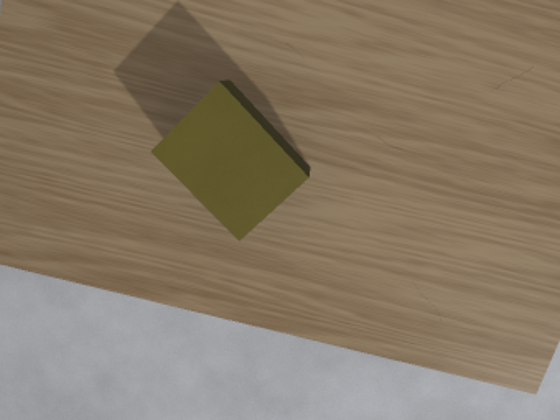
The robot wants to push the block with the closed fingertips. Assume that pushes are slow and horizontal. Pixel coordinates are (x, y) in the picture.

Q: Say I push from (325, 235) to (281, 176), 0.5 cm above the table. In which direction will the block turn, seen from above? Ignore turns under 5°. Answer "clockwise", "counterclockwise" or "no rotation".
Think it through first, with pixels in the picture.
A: In the picture, it goes mostly up.
The center of mass is at (234, 159). Projected to the push's height, it's at (237, 156).
The push's line passes right of the center of mass.
Pushing up, right of the center of mass, turns it counterclockwise.
Answer: counterclockwise
